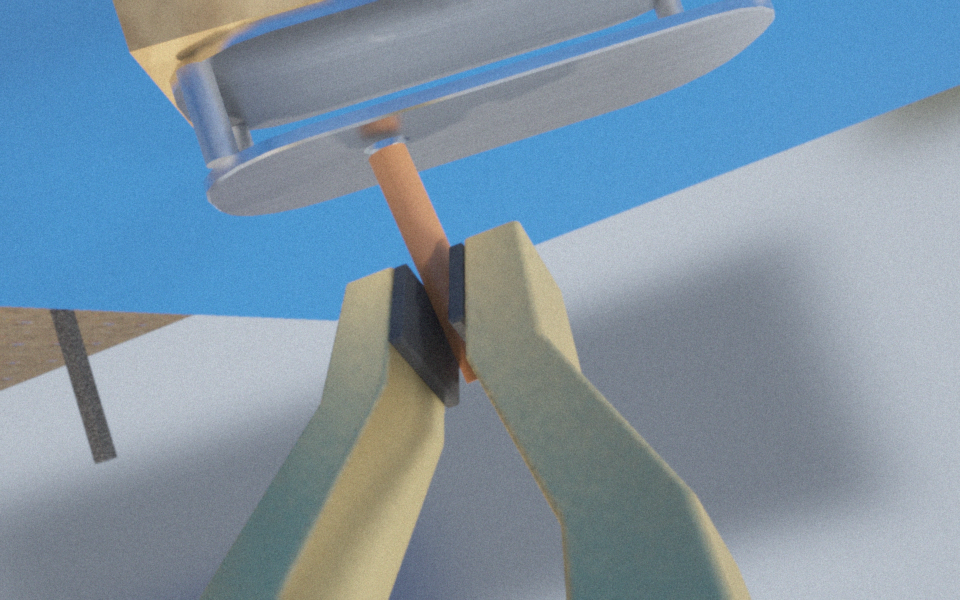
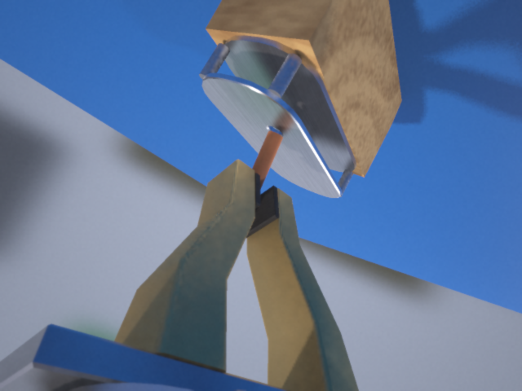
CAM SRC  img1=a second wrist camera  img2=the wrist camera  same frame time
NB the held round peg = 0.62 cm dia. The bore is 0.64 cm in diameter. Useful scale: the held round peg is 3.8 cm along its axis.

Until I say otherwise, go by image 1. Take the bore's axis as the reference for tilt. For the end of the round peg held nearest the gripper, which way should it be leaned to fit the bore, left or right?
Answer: left

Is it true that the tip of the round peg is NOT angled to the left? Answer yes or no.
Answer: no

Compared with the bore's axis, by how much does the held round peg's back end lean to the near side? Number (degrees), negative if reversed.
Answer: 4

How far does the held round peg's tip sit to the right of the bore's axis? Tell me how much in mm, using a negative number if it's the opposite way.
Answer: 0

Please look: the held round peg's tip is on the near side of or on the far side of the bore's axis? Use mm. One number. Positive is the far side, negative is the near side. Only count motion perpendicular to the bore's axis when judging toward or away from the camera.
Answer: -2

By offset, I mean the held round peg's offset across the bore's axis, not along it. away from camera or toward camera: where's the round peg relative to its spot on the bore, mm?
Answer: toward camera, 2 mm
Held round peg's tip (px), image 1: (386,152)
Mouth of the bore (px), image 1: (386,145)
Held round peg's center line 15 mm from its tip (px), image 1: (425,240)
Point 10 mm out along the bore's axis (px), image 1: (407,205)
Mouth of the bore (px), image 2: (274,131)
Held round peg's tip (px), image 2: (275,135)
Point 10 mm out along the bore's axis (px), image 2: (262,153)
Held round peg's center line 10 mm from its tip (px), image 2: (265,158)
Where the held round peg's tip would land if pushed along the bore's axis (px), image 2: (277,131)
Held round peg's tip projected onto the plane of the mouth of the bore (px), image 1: (383,143)

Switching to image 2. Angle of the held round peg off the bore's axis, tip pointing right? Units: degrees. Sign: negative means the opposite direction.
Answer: -6

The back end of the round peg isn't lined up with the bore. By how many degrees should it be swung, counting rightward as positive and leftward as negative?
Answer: -6°

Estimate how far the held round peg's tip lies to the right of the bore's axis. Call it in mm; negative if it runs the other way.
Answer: 1

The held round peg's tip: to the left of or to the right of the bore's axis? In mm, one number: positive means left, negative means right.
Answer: -1
